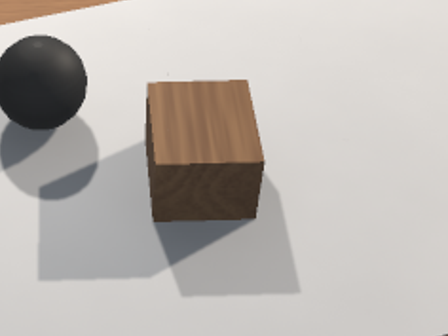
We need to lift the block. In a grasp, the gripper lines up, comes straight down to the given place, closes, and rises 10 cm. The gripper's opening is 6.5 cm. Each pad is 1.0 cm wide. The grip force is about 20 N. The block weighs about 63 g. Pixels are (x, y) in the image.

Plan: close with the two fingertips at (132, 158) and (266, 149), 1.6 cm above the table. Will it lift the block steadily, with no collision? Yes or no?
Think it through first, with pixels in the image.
Way in: clear.
The fingers overlap it by 2.2 cm from their tips.
Width at the pads: 4.9 cm
Once gripped, the pads press on it head-on.
Weight: about 63 g
Center of mass: (200, 150), 0.0 cm horizontally from the middle of where it's gripped
The pads can hold that.
Answer: Yes
